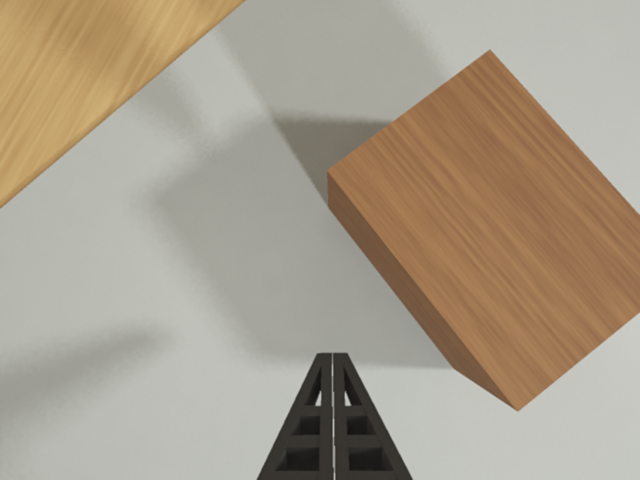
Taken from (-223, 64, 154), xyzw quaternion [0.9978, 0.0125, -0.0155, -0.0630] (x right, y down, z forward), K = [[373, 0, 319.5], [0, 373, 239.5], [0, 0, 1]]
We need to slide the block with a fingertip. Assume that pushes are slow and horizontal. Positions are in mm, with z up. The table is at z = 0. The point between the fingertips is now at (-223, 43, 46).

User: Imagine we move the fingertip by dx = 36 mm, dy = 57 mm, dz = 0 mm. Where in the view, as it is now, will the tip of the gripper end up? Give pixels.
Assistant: (456, 168)

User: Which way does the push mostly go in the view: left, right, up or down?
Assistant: up

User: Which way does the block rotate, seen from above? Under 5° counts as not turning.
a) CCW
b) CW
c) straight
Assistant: b
